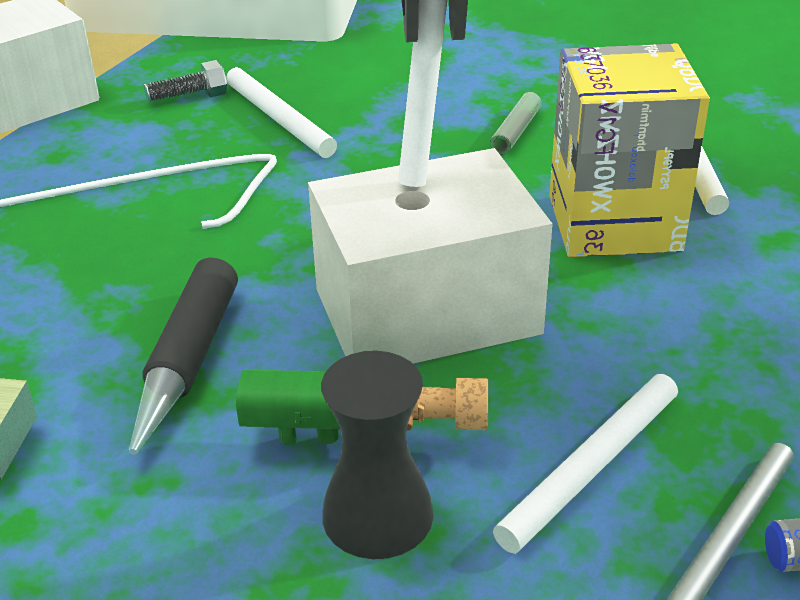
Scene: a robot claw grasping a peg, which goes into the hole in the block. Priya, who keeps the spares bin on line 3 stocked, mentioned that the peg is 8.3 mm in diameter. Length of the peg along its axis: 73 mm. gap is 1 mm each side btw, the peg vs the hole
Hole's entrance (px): (412, 200)
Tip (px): (412, 182)
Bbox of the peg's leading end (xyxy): [398, 177, 425, 186]
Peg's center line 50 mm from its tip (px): (431, 12)
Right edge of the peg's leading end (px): (425, 183)
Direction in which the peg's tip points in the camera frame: [-0.10, 0.91, 0.40]
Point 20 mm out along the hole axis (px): (411, 140)
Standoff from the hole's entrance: 2 mm
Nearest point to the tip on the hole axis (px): (412, 195)
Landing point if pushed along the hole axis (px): (412, 186)

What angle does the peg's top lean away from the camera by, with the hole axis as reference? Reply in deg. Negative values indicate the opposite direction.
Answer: 14

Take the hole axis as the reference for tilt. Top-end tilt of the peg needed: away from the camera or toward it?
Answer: The top end needs tilting 14° toward the camera.

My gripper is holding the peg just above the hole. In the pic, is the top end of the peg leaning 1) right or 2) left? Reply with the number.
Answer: 1

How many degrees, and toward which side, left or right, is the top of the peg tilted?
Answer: 7 degrees, right

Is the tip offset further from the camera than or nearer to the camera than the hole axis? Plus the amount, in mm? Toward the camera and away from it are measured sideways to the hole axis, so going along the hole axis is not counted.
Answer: Further, 7 mm

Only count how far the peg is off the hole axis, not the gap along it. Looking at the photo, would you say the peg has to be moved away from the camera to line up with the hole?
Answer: No
